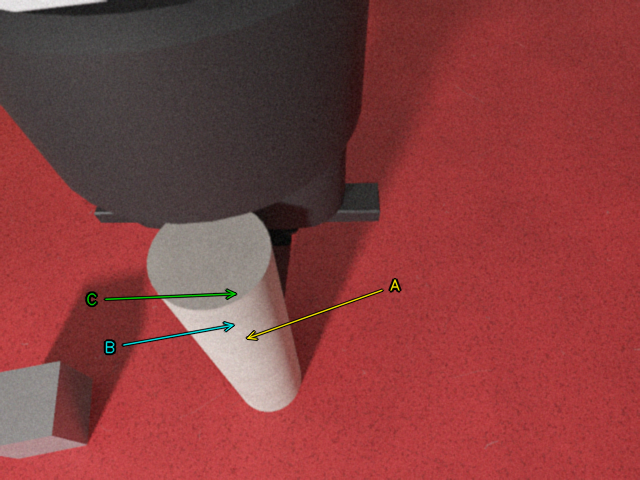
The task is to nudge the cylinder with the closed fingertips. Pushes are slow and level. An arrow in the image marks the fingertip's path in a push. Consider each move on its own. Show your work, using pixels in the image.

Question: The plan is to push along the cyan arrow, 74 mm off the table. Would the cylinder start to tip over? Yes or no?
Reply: Center of mass: (249, 336)
Path: (123, 345) to (232, 325)
The push is 74 mm up, and the edge of the base is 15 mm past the center of mass.
Tipping takes table friction over about 0.2, and most tables have more.
Answer: Yes

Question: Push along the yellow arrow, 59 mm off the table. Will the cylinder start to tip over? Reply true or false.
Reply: Center of mass: (249, 336)
Path: (382, 290) to (247, 338)
The push is 59 mm up, and the edge of the base is 15 mm past the center of mass.
Tipping takes table friction over about 0.3, and most tables have more.
Answer: true
